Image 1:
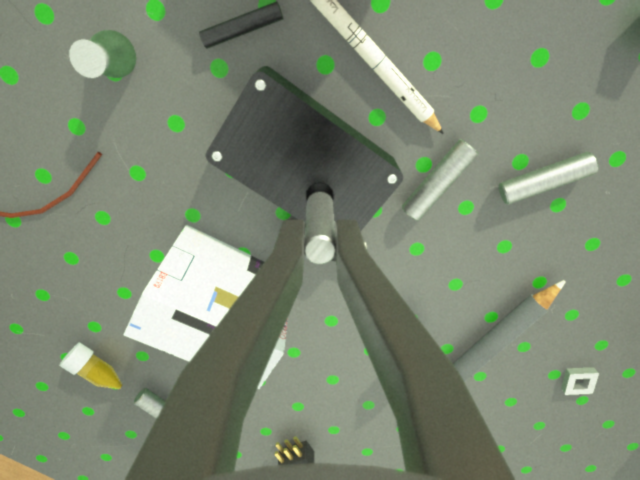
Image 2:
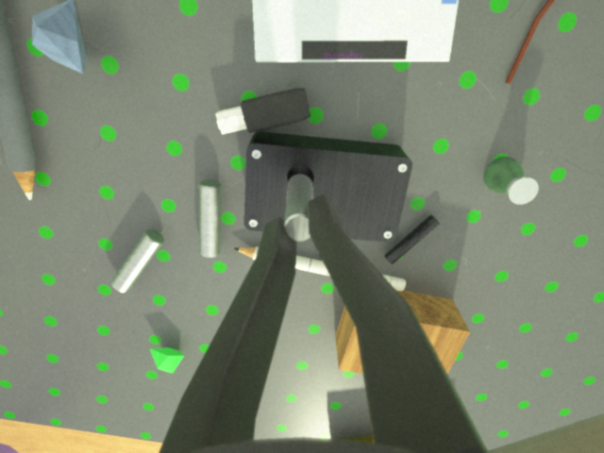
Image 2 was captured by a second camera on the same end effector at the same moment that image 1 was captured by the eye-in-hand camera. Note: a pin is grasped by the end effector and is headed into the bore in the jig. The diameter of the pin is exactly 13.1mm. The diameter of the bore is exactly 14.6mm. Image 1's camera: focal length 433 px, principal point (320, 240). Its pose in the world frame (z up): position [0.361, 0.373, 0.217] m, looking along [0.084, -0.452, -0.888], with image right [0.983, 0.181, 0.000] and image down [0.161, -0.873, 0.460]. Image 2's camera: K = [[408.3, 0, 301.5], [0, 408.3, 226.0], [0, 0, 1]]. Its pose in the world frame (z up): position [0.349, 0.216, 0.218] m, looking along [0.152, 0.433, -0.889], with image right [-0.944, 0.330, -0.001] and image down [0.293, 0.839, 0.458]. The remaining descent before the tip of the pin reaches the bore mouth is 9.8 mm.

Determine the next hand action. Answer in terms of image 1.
It's lined up and straight, so push it straight in.
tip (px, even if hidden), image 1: (319, 203)
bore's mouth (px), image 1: (319, 196)
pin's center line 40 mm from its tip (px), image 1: (319, 240)
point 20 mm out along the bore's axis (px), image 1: (319, 212)
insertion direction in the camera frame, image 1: [0.00, -0.46, 0.89]
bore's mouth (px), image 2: (300, 178)
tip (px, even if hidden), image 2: (300, 185)
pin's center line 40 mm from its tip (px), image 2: (299, 218)
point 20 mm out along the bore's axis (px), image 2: (300, 192)
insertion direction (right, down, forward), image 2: [0.00, -0.46, 0.89]
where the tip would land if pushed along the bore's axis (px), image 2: (300, 178)
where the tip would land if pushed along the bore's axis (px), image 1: (319, 196)
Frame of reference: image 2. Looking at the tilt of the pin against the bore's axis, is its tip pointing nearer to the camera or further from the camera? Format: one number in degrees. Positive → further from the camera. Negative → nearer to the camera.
0
